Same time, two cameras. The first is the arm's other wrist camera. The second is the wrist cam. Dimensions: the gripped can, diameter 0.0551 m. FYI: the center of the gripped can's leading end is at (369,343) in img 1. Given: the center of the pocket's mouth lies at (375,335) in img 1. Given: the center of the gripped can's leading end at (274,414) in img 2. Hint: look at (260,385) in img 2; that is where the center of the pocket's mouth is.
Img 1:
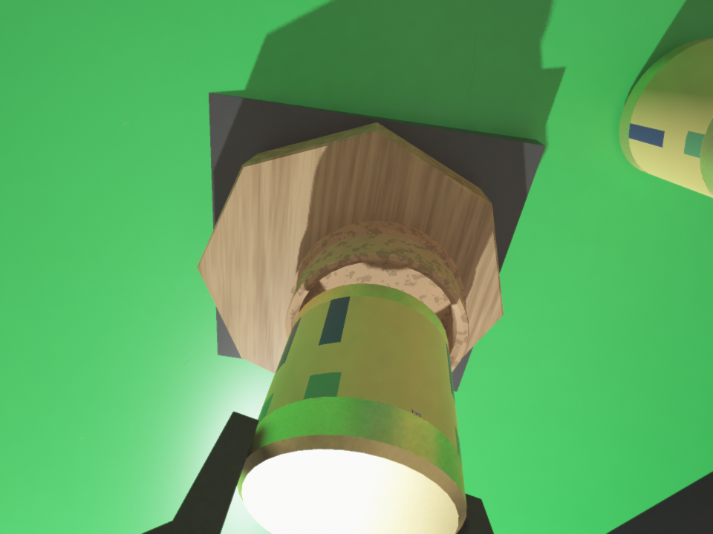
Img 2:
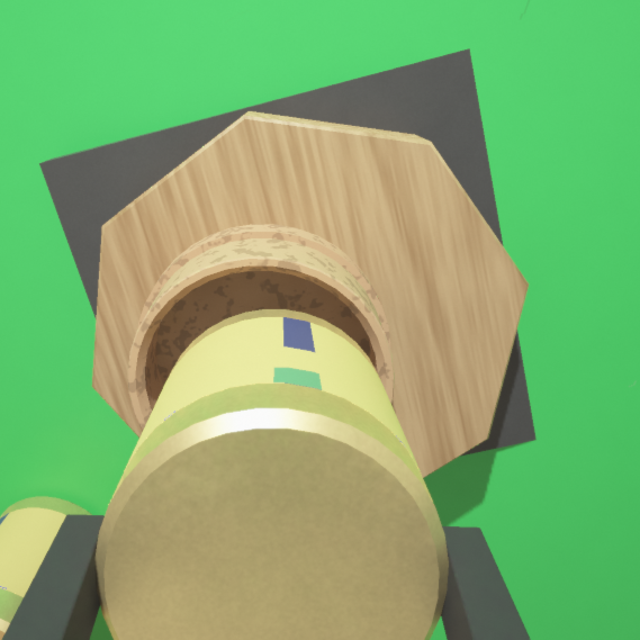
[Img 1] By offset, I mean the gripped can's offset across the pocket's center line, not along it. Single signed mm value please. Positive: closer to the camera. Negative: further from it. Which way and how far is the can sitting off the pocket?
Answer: 3.9
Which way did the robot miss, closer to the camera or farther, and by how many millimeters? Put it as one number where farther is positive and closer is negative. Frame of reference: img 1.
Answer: -3.9 mm
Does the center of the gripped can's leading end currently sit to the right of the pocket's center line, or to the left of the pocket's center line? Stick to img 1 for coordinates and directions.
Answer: left
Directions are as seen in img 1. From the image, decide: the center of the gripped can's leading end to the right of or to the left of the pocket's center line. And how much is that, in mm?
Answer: left, 2.4 mm
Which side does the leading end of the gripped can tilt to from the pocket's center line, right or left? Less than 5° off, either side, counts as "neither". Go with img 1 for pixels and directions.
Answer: neither
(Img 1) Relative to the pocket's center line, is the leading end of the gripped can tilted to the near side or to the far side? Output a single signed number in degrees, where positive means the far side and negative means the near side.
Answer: -5
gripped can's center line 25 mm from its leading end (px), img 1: (361,400)
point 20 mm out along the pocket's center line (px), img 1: (374,372)
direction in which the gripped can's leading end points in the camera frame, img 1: [0.12, -0.54, 0.83]
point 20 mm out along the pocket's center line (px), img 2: (257,428)
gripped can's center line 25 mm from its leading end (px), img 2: (273,469)
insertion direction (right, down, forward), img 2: [0.01, -0.26, 0.97]
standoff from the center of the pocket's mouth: 9.4 mm
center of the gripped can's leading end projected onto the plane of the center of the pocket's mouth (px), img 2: (274,394)
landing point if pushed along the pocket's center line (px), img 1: (369,327)
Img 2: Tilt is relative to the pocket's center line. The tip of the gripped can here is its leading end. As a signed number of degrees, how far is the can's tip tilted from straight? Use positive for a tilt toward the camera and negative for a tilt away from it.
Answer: -6°
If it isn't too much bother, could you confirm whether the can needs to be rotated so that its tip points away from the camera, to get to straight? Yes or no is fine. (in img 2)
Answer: No
